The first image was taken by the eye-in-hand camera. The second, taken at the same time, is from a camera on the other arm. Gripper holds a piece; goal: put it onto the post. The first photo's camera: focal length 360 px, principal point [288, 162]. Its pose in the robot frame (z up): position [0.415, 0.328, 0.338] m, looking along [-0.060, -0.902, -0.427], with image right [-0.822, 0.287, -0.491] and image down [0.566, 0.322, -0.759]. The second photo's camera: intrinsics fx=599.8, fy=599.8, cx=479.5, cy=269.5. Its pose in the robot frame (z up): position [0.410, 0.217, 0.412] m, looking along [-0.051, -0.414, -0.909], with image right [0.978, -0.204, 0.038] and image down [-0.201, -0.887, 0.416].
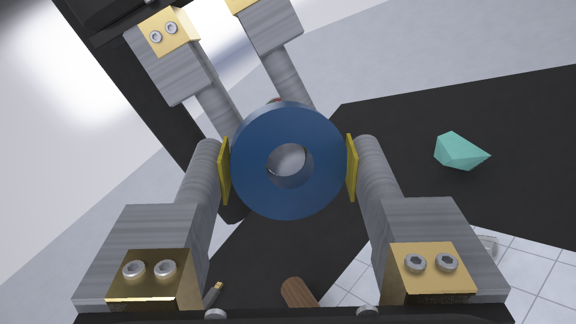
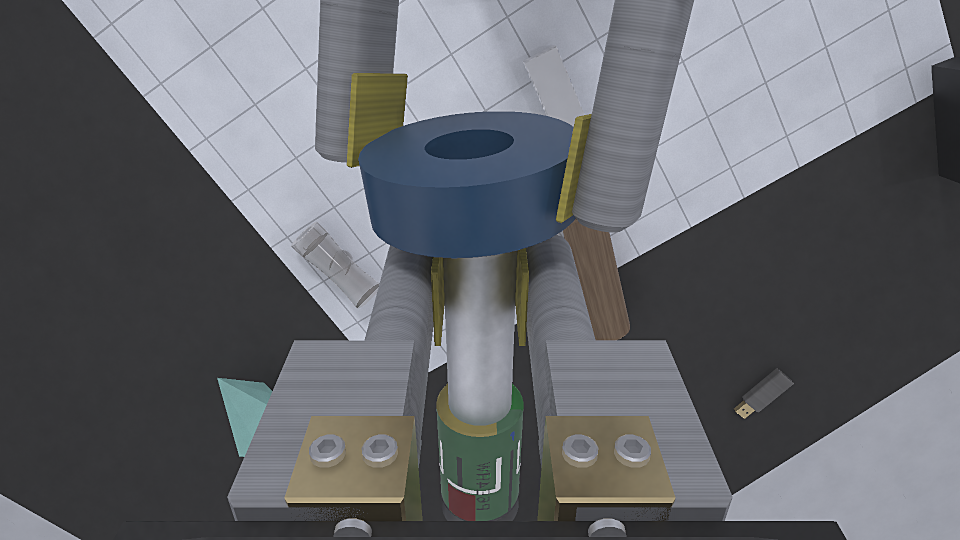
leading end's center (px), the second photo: [475, 207]
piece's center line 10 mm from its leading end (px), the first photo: [288, 161]
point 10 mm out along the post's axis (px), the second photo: [479, 186]
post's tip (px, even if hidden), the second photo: [479, 221]
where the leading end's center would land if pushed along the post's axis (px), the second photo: [475, 226]
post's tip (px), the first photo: [285, 157]
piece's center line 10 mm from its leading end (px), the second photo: [471, 170]
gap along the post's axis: 6 mm
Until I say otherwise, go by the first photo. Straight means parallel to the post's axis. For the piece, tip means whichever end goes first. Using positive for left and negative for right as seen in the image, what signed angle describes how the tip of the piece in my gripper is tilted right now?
5.6°
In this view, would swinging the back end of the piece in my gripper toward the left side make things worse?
No
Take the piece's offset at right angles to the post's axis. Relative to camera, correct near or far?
Far
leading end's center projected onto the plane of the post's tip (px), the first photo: [284, 152]
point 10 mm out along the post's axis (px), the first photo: [286, 164]
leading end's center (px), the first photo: [285, 155]
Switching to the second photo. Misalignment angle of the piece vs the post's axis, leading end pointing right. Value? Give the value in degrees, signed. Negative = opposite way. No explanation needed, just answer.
5.0
